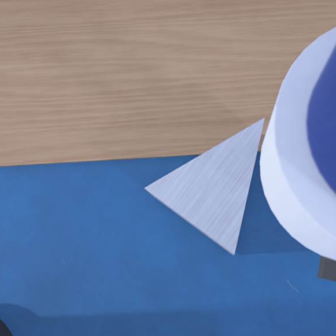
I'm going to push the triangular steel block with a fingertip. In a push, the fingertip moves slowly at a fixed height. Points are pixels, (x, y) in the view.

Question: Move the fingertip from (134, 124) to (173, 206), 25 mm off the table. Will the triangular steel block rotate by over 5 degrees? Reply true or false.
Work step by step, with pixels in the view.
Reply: In the view, it goes mostly down.
The center of mass is at (215, 190).
The push's line passes left of the center of mass.
Pushing down, left of the center of mass, turns it counterclockwise.
Answer: true
